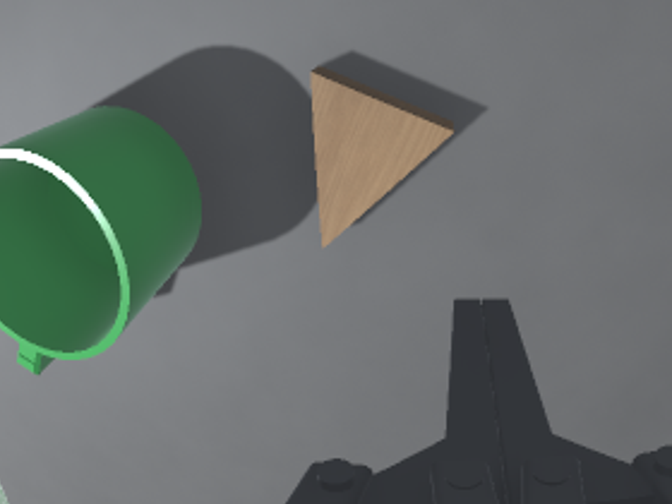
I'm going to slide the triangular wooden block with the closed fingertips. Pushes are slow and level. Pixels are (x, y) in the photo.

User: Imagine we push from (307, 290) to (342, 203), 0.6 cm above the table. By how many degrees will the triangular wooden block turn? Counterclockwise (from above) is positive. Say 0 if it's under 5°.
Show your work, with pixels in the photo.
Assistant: In the photo, it goes mostly up.
The center of mass is at (363, 147).
The push's line passes through the center of mass.
Pushing up, through the center of mass, slides it with almost no turn.
Answer: 0
